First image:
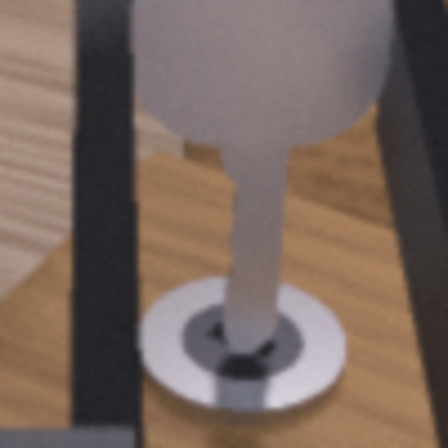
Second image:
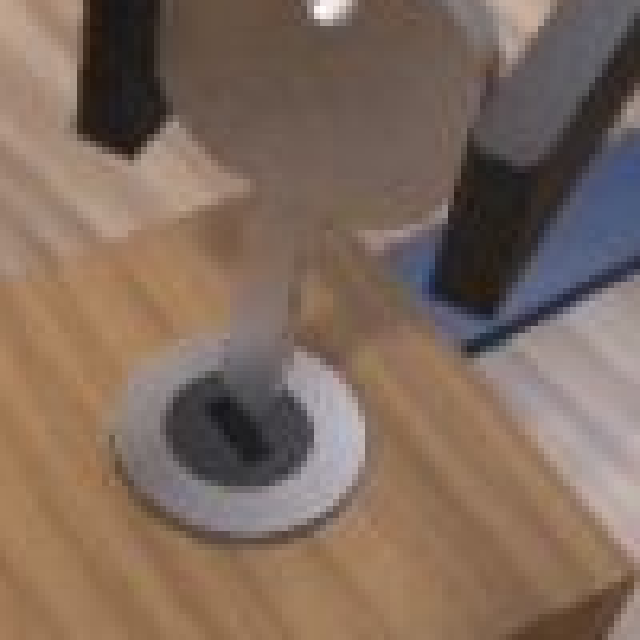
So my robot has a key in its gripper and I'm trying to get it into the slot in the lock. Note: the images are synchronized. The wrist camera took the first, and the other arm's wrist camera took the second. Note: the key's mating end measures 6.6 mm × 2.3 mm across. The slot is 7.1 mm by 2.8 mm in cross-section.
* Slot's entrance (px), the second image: (238, 429)
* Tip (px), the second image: (256, 403)
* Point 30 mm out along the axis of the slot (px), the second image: (286, 172)

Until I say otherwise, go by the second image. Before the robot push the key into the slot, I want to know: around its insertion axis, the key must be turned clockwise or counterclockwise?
Clockwise

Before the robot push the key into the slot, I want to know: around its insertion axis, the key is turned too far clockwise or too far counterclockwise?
Too far counterclockwise

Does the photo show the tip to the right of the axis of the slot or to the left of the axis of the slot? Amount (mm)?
1.1 mm right
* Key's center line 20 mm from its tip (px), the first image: (250, 183)
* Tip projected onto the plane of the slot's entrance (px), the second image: (255, 411)
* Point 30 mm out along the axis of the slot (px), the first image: (256, 93)

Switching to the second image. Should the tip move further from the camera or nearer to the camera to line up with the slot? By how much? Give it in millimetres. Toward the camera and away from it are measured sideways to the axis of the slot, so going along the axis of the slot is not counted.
2.2 mm nearer
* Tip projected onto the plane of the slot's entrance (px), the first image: (240, 355)
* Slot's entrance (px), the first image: (242, 340)
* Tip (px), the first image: (241, 346)

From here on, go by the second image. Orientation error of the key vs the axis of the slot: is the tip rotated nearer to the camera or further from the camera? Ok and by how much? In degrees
0.0°
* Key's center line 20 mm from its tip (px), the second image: (288, 238)
